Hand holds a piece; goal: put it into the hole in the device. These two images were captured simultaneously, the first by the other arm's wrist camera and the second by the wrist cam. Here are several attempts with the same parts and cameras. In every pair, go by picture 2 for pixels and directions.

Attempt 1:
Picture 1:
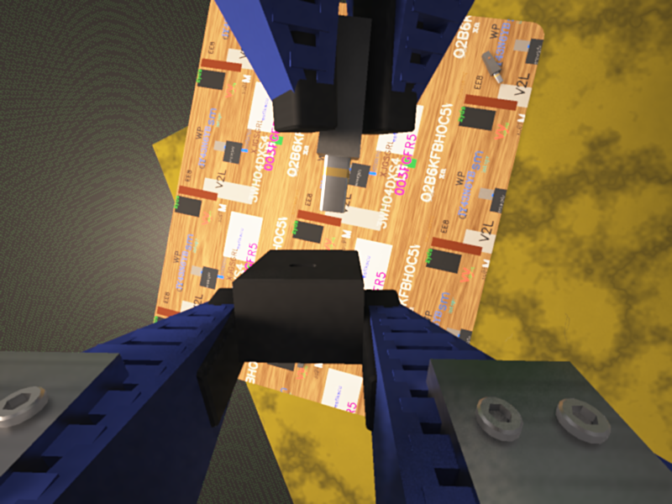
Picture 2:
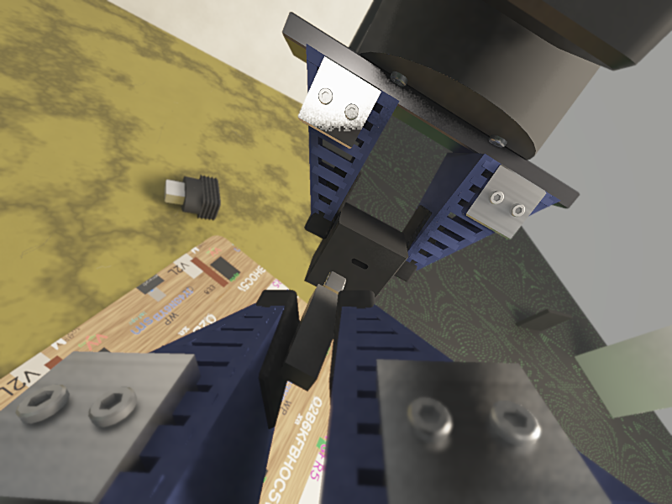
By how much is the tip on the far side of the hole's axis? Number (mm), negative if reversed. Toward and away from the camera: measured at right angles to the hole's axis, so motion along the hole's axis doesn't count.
-2.4
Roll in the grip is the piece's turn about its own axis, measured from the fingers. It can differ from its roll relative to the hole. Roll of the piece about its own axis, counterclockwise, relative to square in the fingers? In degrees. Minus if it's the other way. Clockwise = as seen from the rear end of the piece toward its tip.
-28
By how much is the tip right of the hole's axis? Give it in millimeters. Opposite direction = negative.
-6.3
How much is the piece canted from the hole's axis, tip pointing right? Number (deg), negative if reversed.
6

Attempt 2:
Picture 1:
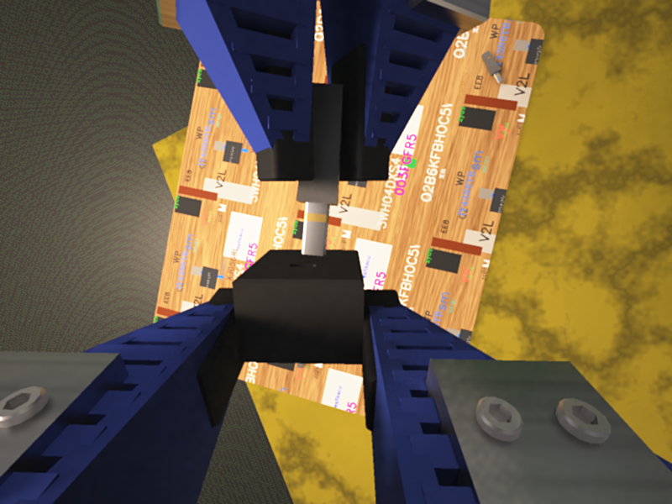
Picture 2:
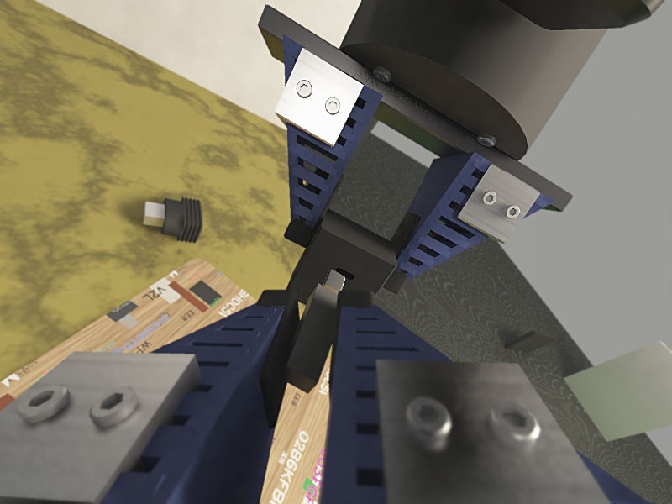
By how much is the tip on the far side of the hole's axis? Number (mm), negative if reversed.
-0.9
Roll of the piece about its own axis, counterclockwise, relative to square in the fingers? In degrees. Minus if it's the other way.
-31
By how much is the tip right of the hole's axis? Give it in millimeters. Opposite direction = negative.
-2.3
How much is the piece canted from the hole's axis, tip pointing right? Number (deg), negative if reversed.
8
